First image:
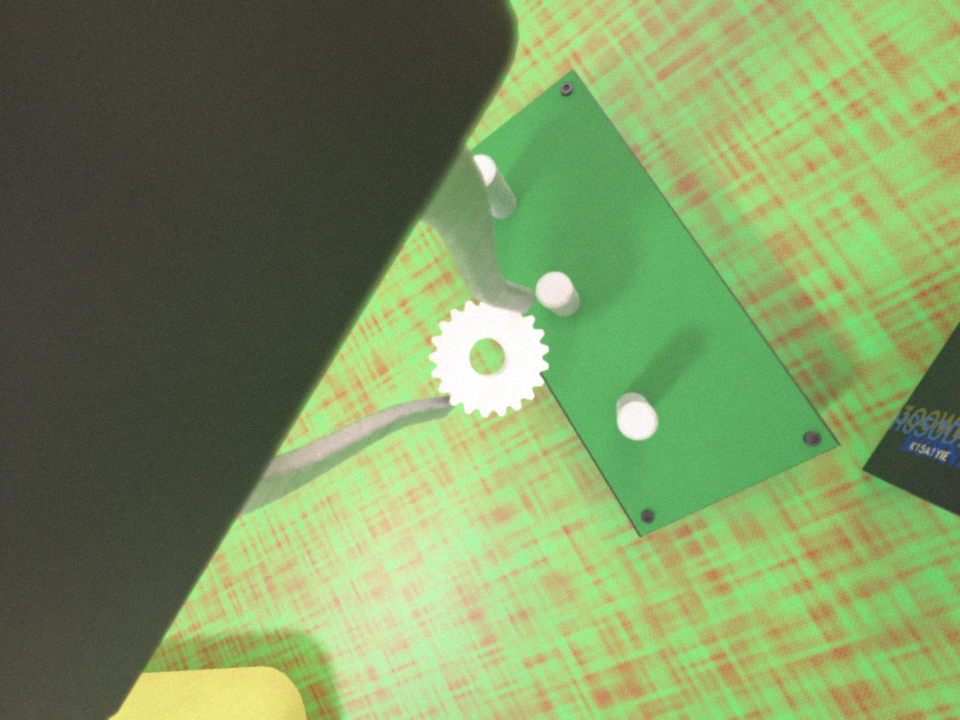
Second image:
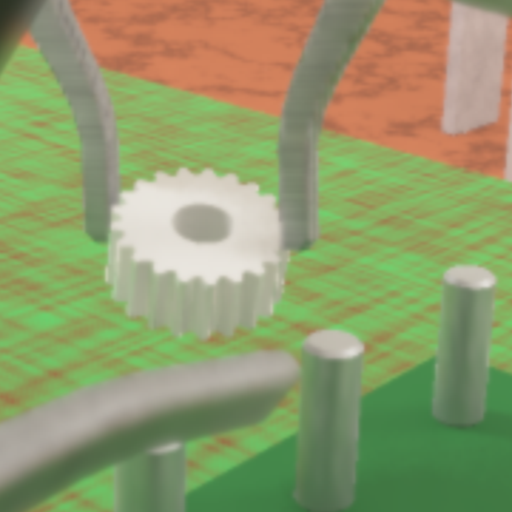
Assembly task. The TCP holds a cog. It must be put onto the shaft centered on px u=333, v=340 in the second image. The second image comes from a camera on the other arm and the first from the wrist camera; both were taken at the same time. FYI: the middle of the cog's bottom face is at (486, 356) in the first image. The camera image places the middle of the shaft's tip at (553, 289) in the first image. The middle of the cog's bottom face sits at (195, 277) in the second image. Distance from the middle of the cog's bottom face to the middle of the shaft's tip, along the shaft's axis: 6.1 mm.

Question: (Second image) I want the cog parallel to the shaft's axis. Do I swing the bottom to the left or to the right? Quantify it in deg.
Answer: right, 6 degrees
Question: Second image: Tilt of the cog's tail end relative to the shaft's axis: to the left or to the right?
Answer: right
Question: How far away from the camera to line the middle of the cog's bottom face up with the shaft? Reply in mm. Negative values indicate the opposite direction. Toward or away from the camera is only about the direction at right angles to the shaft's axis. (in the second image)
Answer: -11.5
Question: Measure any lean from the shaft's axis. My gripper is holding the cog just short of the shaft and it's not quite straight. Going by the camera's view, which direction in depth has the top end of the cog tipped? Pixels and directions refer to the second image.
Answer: Toward the camera
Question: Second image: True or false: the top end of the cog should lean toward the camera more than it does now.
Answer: False
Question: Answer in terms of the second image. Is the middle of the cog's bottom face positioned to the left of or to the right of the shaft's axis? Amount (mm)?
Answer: left, 24.4 mm
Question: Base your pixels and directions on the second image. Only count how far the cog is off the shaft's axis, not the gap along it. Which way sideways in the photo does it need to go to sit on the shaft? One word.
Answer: right
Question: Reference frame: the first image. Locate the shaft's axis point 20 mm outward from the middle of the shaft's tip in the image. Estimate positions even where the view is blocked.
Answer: (542, 277)
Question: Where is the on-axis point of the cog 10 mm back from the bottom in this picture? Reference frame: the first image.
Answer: (488, 357)
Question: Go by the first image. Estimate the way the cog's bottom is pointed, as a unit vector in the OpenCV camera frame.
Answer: [-0.05, -0.02, 1.00]
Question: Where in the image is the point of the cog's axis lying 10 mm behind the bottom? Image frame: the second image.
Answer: (201, 234)
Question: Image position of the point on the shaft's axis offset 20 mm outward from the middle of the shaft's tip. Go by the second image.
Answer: (339, 231)
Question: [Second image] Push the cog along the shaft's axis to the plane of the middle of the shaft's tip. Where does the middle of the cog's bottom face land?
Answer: (195, 309)
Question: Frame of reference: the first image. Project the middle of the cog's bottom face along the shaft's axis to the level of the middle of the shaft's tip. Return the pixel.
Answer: (491, 356)
